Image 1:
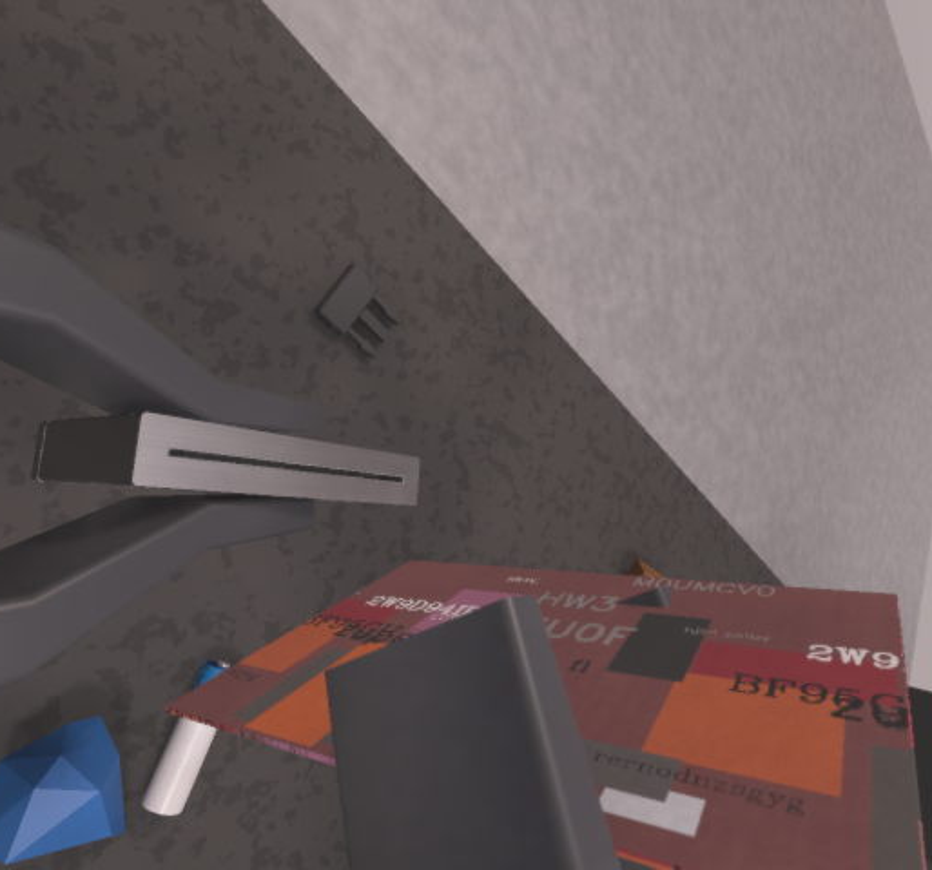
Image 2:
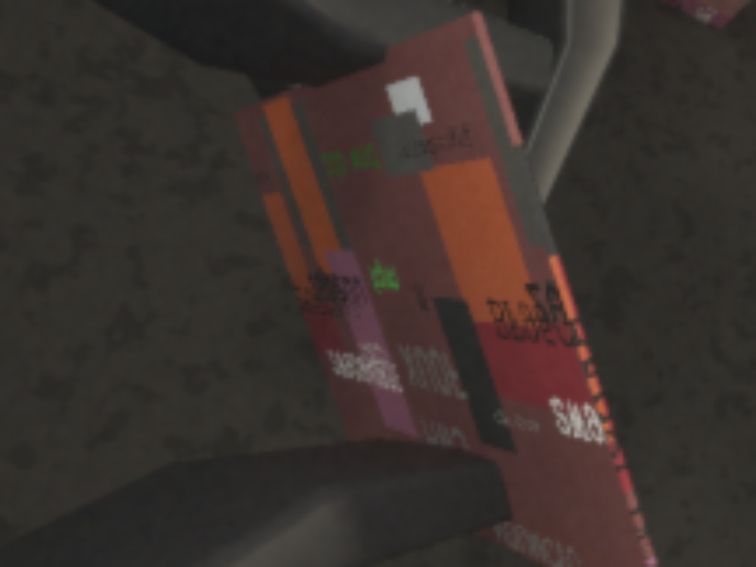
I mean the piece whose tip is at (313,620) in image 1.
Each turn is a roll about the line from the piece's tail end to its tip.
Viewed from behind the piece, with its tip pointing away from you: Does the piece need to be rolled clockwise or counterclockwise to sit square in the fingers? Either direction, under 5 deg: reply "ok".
clockwise

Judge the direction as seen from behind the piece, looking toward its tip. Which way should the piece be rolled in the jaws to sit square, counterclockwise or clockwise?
clockwise

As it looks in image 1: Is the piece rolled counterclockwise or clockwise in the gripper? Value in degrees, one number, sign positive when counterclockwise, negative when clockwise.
22

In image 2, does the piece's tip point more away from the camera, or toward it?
away
